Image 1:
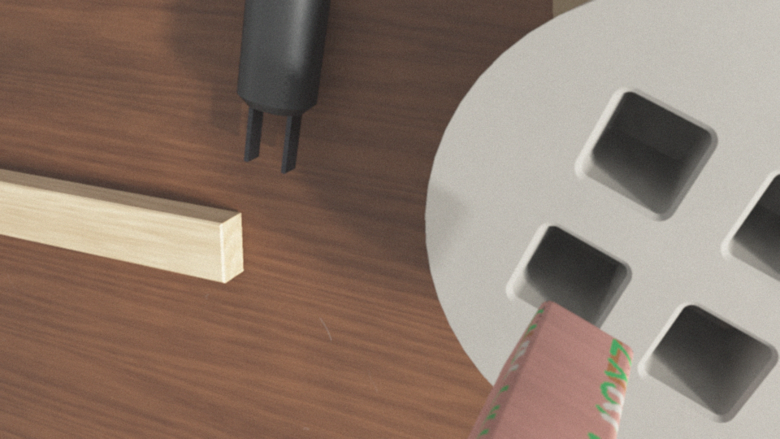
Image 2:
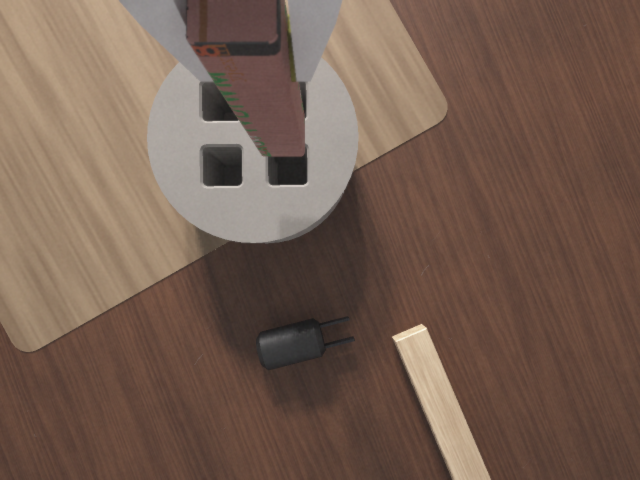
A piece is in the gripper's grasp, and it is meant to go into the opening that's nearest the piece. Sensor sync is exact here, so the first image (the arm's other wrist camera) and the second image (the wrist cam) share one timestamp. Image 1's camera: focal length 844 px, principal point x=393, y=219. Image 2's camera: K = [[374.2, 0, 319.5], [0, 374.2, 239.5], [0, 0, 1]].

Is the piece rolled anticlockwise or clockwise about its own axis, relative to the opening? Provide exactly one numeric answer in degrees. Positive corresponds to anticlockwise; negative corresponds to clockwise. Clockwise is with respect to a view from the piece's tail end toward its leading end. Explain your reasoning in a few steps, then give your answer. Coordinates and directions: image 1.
Across its leading end, its midline runs from x=522, y=334 to x=610, y=387
Matched to the opening, that would run from x=521, y=335 to x=611, y=386
So it's rolled about 1° clockwise
Answer: -1
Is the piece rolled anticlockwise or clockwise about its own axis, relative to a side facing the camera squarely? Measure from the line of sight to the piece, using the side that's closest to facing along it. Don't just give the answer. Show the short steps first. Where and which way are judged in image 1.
Across its leading end, its midline runs from x=522, y=334 to x=610, y=387
Square to the camera, that would run from x=518, y=342 to x=615, y=379
So it's rolled about 12° clockwise
Answer: clockwise
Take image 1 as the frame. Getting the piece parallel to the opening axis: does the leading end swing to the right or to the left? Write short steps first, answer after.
Leading end at x=566, y=360
20 mm back along its center line: x=546, y=415
If it were straight, that would be at x=541, y=415
The difference has a component of 4.8 px to the right
At about 6.13 px/mm, that's 4.8 / 6.13 = 0.8 mm
Its tail end leans asin(0.8 / 20) = 2° that way, so its leading end points to the left
Answer: right
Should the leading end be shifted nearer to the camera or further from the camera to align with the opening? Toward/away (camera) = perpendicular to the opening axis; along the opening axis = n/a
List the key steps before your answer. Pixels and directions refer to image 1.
Image 1: leading end at x=566, y=360, opening at x=566, y=282
Image 2: leading end at x=282, y=135, opening at x=287, y=165
Let g be the gap along the axis, d the offset away from image 1's camera, and s the offset to the right in image 1
s ≈ 6.8 mm
In image 1 it looks 13.1 mm out along the axis: 0.43 g + 0.9 d - 0.04 s = 13.1
In image 2 it looks 3.0 mm across the axis (right is positive): 0.96 d + 0.29 s = 3.0
Solving: g = 28.9 mm, d = 1.1 mm
Answer: nearer
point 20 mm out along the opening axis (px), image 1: x=546, y=320
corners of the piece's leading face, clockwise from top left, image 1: x=545, y=296, x=637, y=349, x=586, y=422, x=500, y=370
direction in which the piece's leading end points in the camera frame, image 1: [0.35, -0.31, 0.88]
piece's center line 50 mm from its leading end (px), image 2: x=262, y=79
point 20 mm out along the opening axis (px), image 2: x=283, y=155
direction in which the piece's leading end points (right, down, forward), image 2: [0.02, 0.05, 1.00]
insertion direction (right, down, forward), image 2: [0.00, 0.01, 1.00]
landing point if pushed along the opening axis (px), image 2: x=288, y=151
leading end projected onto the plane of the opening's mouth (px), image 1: x=593, y=300
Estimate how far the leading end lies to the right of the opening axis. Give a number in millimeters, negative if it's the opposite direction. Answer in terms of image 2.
0.5
